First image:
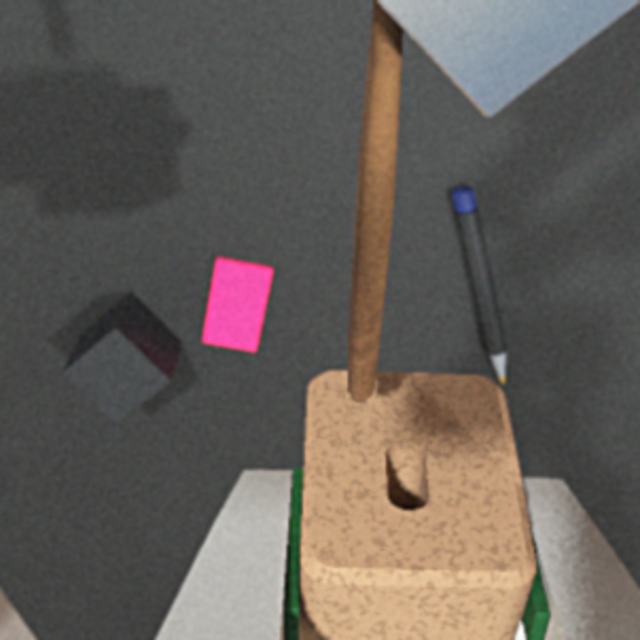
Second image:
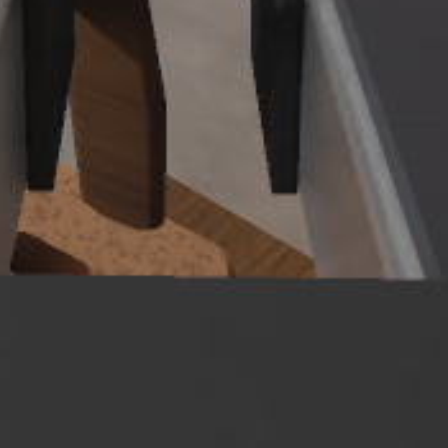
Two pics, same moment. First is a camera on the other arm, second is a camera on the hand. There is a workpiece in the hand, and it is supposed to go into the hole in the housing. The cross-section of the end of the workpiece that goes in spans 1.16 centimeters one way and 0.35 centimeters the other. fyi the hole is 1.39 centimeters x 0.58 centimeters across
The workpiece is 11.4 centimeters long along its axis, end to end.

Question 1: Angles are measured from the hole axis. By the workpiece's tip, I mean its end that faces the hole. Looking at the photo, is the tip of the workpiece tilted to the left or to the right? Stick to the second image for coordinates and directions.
To the right.

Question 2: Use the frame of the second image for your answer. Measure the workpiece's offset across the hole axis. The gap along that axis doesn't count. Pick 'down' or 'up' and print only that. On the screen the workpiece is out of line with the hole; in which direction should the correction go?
down

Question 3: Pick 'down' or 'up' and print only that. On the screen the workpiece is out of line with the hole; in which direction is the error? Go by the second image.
up

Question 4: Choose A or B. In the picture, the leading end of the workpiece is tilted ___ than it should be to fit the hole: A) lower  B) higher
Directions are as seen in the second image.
A

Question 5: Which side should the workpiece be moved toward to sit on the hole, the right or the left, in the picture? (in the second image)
left
